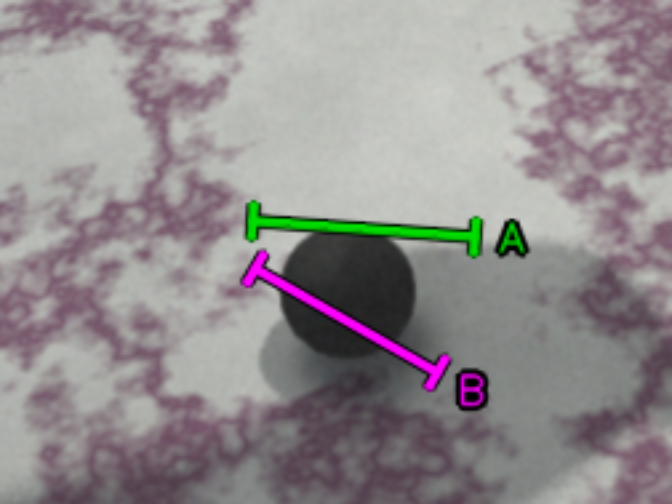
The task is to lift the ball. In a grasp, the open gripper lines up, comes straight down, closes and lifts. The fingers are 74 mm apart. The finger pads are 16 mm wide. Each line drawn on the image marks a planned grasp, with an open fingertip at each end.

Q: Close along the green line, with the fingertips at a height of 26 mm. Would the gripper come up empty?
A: Yes.
